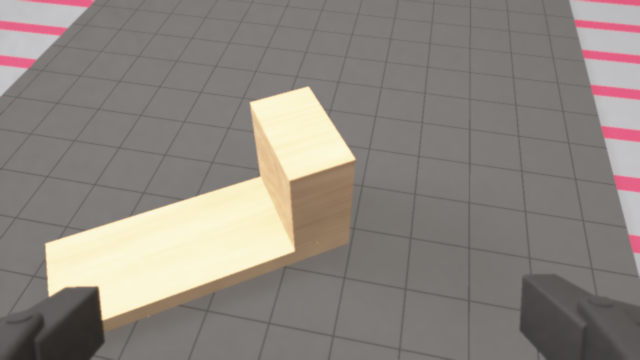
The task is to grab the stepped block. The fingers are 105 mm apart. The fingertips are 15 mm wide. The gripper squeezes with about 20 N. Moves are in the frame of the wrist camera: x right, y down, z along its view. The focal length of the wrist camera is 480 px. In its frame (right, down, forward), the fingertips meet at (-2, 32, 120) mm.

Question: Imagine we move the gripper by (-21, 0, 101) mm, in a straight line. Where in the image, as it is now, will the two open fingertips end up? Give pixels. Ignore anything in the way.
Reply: (156, 253) and (384, 247)

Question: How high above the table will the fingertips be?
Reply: 9 mm

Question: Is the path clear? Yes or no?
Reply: No
